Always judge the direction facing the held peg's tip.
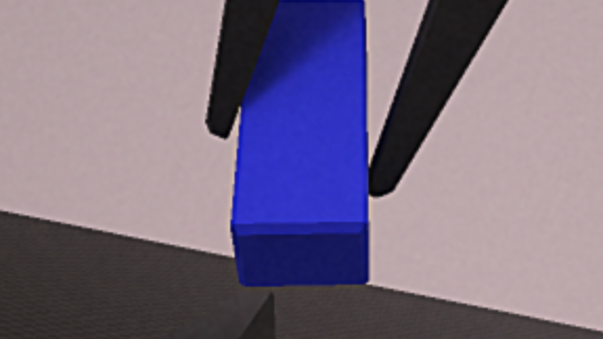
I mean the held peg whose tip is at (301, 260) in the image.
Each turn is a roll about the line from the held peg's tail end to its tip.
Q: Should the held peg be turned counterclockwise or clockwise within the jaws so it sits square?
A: Clockwise

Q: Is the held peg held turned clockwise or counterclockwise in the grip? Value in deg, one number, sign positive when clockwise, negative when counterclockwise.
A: -23
